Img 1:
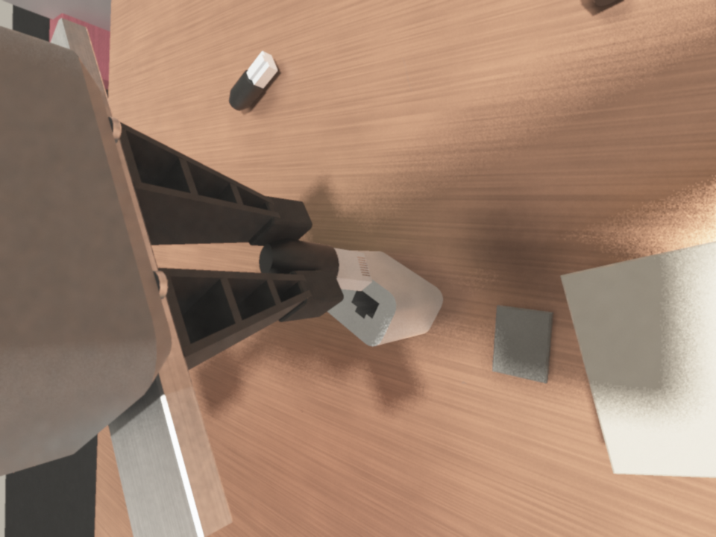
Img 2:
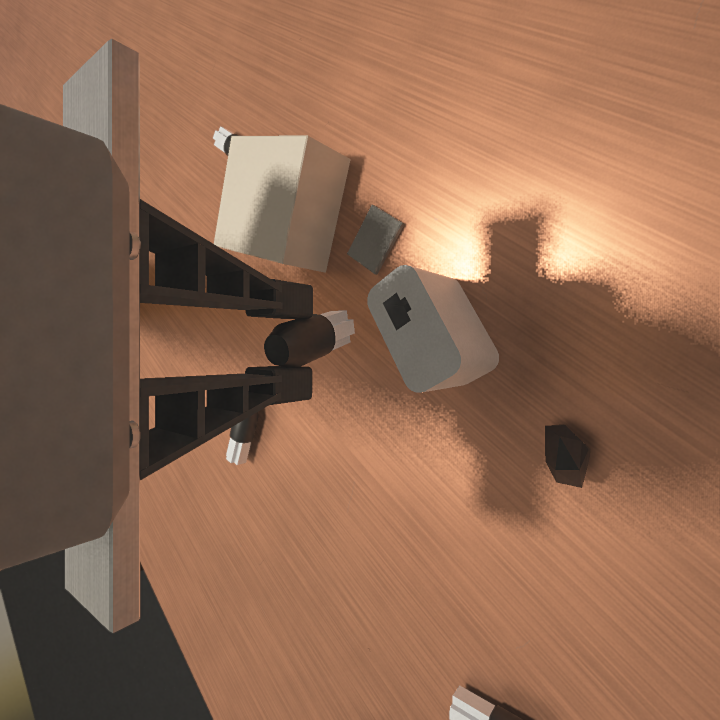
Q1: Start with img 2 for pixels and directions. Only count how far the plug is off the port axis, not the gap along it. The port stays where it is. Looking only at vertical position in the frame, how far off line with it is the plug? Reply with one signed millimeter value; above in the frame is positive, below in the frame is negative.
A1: -7.1 mm
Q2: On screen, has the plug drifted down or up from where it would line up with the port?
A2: Down
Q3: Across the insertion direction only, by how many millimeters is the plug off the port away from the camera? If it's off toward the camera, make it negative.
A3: +14.1 mm
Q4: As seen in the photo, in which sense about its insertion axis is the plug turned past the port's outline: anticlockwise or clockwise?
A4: clockwise
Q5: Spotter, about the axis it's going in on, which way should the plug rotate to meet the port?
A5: Counterclockwise
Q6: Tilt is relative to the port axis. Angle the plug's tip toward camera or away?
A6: toward
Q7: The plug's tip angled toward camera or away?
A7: away
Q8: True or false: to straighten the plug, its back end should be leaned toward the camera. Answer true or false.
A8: false
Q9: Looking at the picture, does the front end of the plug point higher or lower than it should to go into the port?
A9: higher
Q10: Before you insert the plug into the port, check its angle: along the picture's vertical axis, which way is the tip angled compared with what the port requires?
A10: Up
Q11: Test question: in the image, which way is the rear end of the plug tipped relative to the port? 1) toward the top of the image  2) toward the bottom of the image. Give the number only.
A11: 2
